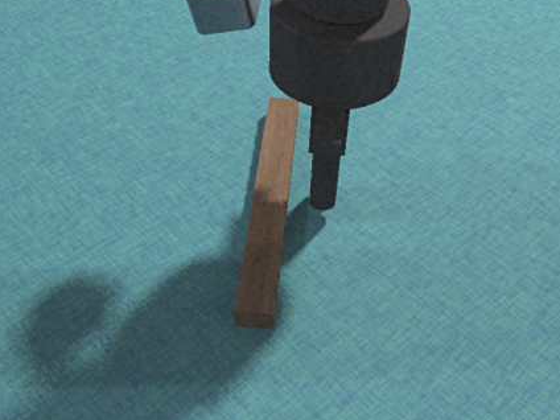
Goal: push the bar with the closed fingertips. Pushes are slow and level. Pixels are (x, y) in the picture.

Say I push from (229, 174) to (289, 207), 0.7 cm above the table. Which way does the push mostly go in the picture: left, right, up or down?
right

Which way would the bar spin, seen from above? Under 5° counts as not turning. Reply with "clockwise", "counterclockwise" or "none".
none
